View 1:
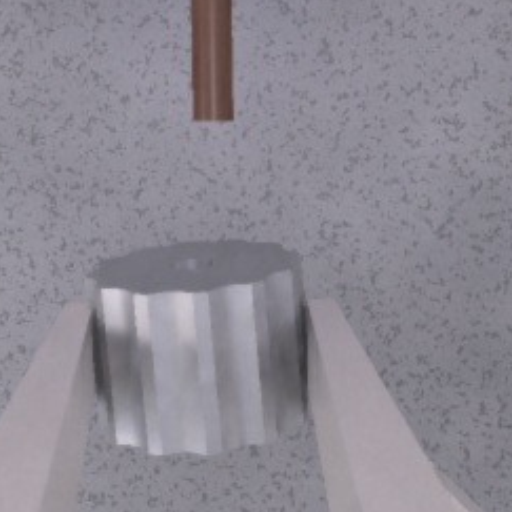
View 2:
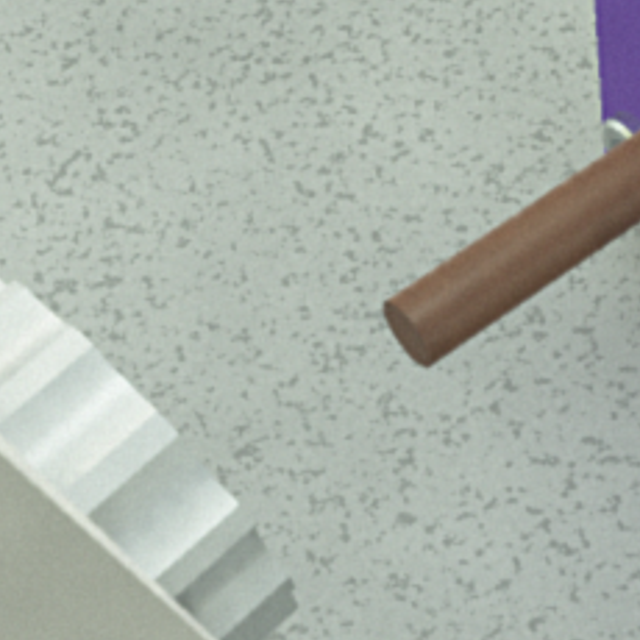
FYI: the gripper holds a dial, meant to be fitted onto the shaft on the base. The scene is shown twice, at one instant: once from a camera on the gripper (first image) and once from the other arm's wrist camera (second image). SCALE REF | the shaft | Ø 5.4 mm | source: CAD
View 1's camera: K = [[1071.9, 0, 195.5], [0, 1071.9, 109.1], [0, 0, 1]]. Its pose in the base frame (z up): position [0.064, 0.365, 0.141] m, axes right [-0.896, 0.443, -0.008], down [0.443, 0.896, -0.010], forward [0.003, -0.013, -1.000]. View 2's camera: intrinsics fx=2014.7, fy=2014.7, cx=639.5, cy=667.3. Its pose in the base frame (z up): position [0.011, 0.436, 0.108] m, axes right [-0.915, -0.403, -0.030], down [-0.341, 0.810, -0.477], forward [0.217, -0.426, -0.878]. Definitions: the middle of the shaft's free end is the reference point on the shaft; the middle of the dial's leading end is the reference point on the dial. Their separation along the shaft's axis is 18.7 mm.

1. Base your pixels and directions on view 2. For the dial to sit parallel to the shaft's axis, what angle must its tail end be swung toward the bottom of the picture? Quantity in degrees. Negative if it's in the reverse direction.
-7

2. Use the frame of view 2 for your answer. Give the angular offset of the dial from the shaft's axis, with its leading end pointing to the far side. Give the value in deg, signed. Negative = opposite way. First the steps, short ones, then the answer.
Leading end at (151, 448)
10 mm back along its center line: (34, 549)
If it were straight, that would be at (22, 534)
The difference has a component of 0.6 px to the far side
At about 1.5 px/mm, that's 0.6 / 1.5 = 0.4 mm
Its tail end leans asin(0.4 / 10) = 2° that way, so its leading end points to the near side
So: -2
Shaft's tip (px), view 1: (213, 121)
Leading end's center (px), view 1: (192, 264)
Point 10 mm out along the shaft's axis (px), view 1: (214, 196)
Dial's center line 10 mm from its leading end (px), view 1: (199, 338)
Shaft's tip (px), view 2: (406, 334)
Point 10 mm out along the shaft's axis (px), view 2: (288, 415)
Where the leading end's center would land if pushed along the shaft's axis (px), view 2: (377, 296)
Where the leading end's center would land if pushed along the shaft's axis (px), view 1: (190, 121)

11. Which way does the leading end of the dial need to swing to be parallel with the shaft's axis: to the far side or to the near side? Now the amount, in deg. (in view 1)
6° to the far side

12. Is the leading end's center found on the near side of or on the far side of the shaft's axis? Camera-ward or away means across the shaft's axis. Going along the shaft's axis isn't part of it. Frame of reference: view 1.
Near side

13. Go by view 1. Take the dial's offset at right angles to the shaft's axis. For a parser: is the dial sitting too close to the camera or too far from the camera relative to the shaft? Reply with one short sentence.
It is too close to the camera.
